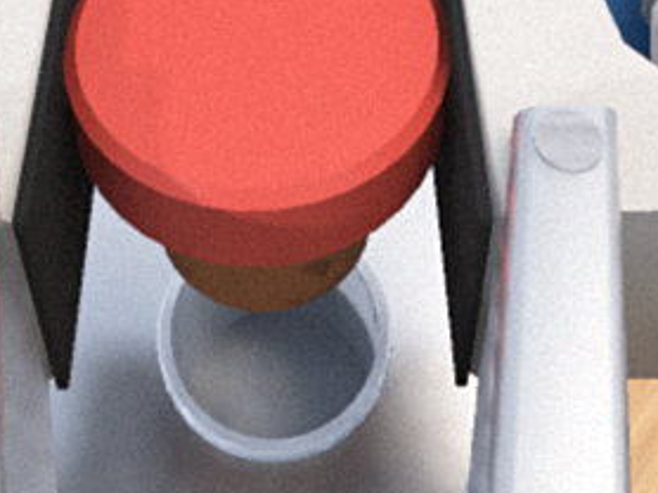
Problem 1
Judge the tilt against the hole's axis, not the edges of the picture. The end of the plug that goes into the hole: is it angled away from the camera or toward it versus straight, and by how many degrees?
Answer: Toward the camera, 8°
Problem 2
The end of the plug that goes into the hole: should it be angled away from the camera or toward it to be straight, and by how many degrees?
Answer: Away from the camera, 8°
